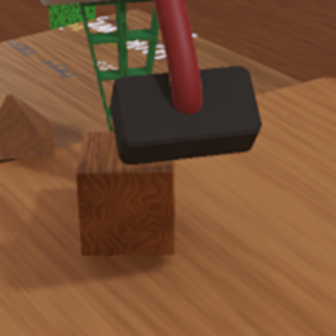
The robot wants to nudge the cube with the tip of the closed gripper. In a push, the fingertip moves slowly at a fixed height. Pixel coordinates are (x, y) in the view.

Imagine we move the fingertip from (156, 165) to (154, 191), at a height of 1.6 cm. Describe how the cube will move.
It slides, and turns clockwise by about 5° (seen from above).

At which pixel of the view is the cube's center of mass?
(128, 192)

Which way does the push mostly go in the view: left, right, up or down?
down
